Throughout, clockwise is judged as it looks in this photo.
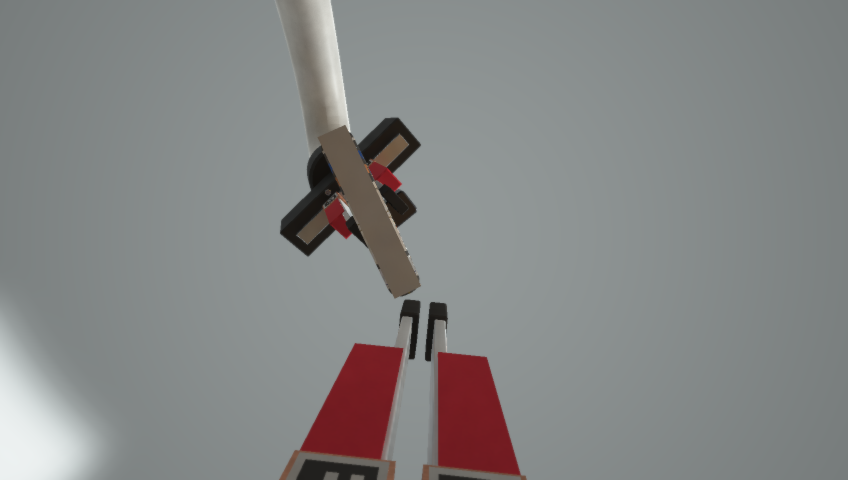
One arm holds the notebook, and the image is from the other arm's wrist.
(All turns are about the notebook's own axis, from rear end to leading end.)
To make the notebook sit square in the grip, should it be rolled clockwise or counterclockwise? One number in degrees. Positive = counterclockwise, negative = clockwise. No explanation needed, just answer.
20
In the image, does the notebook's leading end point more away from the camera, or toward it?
toward
